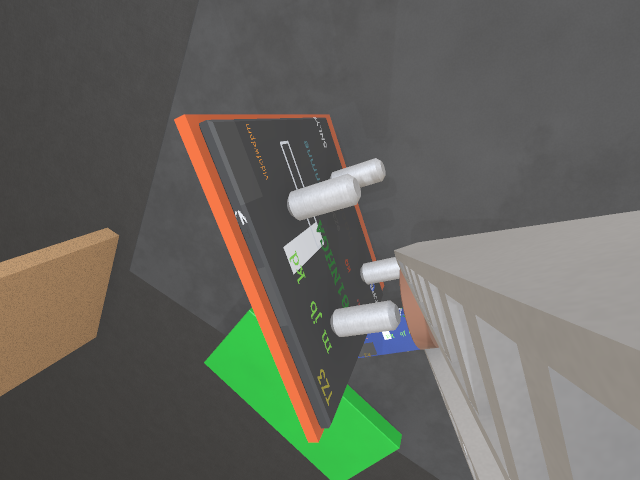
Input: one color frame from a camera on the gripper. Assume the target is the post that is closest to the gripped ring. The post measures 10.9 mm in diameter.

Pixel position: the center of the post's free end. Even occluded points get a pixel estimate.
x=397, y=314
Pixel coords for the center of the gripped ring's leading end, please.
x=412, y=303
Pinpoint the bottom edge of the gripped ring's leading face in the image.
x=421, y=349
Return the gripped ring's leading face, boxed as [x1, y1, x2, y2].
[399, 260, 424, 349]
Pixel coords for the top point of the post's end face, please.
x=395, y=304
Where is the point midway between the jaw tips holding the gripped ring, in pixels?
x=421, y=298
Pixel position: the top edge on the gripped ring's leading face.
x=404, y=260
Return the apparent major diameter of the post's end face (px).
19 px
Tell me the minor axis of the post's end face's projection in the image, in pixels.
5 px
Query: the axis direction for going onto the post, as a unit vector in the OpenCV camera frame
[-0.90, 0.22, 0.39]
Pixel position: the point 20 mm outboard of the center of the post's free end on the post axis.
x=453, y=305
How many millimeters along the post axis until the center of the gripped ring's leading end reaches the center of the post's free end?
6 mm
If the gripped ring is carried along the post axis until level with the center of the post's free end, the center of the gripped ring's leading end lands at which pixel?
x=398, y=306
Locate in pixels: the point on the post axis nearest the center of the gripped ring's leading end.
x=412, y=312
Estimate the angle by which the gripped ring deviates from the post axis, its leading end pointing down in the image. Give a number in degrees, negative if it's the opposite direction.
0
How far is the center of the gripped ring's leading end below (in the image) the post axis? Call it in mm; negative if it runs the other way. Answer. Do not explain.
-3
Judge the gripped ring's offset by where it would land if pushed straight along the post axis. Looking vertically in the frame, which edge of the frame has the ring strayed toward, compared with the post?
The top edge
